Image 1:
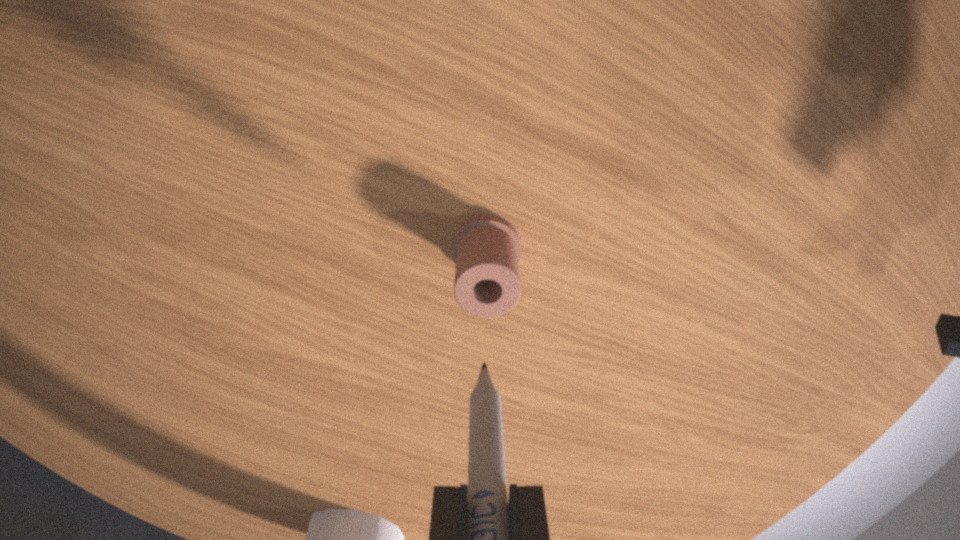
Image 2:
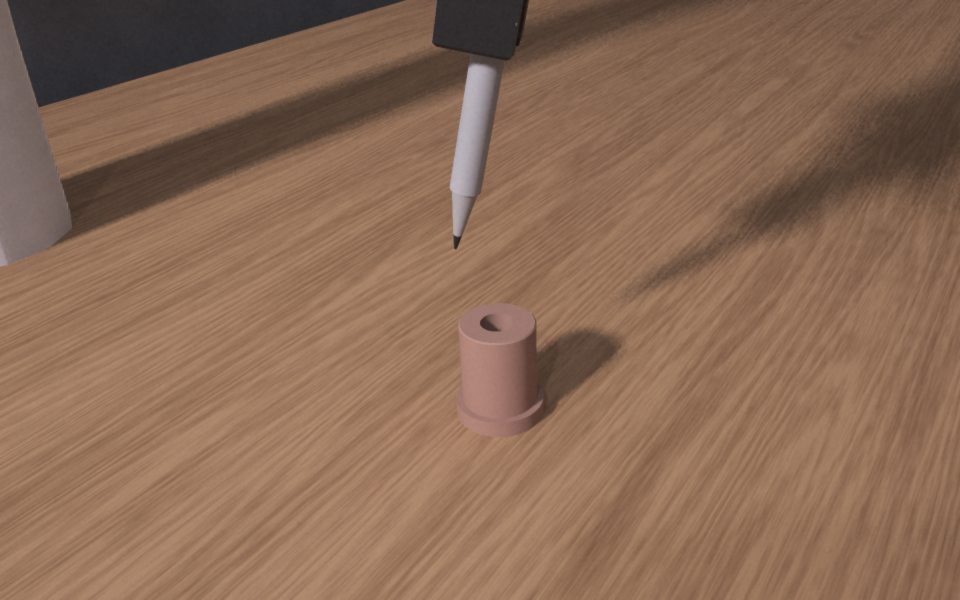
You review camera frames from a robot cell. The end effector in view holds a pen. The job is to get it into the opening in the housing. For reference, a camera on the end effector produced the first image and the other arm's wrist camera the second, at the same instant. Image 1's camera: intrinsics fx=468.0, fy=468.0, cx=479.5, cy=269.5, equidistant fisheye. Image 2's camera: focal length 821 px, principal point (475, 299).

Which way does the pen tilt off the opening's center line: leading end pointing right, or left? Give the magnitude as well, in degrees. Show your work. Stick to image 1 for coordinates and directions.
Leading end at (484, 363)
50 mm back along its center line: (487, 485)
If it were straight, that would be at (485, 511)
The difference has a component of 1.8 px right
At about 4.5 px/mm, that's 1.8 / 4.5 = 0.4 mm
Its rear end leans asin(0.4 / 50) = 0° that way
=> 0°
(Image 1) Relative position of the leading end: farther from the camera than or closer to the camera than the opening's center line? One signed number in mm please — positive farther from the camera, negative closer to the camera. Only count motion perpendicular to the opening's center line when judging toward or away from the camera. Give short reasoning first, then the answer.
Image 1: leading end at (484, 363), opening at (487, 291)
Image 2: leading end at (455, 248), opening at (497, 322)
Let g be the gap along the axis, d the offset away from image 1's camera, and s the offset to the right in image 1
s ≈ -1.5 mm
In image 1 it looks 21.8 mm out along the axis: 0.58 g + 0.82 d + 0.01 s = 21.8
In image 2 it looks 20.5 mm out along the axis: 0.85 g + 0.08 d - 0.52 s = 20.5
Solving: g = 22.2 mm, d = 10.9 mm
=> +10.9
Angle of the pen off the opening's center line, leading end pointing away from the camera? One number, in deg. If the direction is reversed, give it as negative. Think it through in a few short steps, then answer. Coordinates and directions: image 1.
Leading end at (484, 363)
50 mm back along its center line: (487, 485)
If it were straight, that would be at (485, 511)
The difference has a component of 21.8 px closer to the camera
At about 2.12 px/mm, that's 21.8 / 2.12 = 10.3 mm
Its rear end leans asin(10.3 / 50) = 12° that way, so its leading end points farther from the camera
=> +12
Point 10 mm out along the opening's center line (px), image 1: (488, 310)
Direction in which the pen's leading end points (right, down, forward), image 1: [-0.01, -0.36, 0.93]
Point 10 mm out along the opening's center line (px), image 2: (496, 291)
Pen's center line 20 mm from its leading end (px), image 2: (466, 181)
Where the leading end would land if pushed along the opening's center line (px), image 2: (459, 318)
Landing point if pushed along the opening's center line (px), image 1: (483, 318)
